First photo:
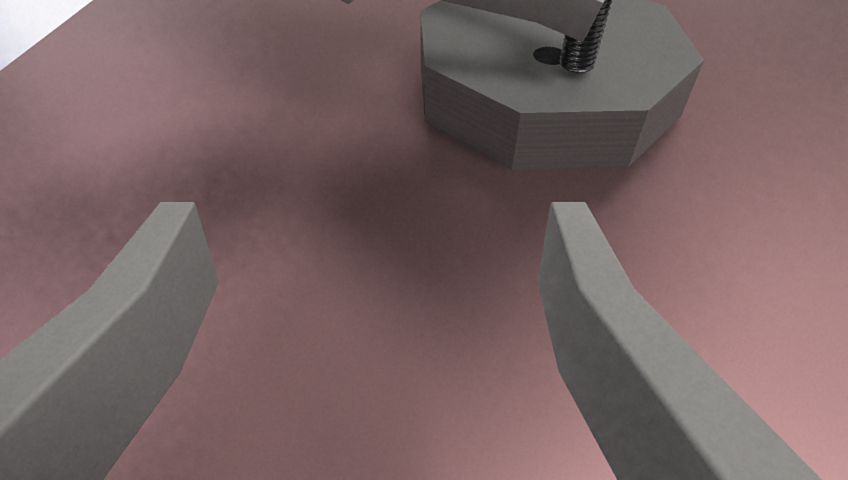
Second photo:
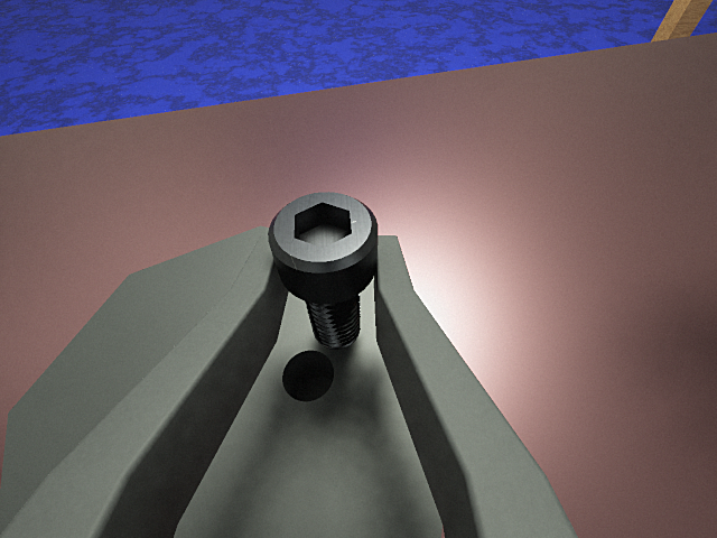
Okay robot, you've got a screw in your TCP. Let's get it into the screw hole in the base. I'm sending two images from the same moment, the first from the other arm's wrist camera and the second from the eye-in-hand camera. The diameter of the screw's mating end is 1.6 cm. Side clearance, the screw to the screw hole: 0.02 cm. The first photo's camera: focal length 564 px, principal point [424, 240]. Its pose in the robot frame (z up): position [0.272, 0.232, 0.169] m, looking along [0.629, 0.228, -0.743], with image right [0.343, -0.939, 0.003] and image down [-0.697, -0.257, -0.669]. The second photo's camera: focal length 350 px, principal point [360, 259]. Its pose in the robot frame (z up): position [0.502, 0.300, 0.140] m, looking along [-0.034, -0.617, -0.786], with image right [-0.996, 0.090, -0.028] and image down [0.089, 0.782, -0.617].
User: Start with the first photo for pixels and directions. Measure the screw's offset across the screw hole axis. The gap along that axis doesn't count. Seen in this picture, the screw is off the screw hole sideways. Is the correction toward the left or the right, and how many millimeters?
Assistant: Toward the left, 12.2 mm
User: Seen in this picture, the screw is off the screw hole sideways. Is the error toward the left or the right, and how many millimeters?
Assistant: Toward the right, 12.2 mm
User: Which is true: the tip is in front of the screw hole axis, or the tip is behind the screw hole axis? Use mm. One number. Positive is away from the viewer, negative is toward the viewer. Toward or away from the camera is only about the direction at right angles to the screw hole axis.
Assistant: -11.1
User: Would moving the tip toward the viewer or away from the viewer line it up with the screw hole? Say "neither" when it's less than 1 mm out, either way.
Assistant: away
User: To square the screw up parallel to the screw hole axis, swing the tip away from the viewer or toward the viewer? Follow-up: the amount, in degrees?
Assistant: toward, 1°
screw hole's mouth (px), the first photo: [550, 55]
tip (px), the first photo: [576, 63]
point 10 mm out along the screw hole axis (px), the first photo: [554, 35]
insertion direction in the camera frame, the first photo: [0.00, 0.67, 0.74]
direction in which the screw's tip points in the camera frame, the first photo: [-0.01, 0.65, 0.76]
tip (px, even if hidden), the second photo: [337, 328]
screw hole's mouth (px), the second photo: [308, 374]
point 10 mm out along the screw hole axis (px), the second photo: [303, 362]
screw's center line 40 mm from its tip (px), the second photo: [326, 250]
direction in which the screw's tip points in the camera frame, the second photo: [0.01, 0.63, 0.78]
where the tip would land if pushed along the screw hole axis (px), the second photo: [338, 333]
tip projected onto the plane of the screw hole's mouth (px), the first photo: [574, 71]
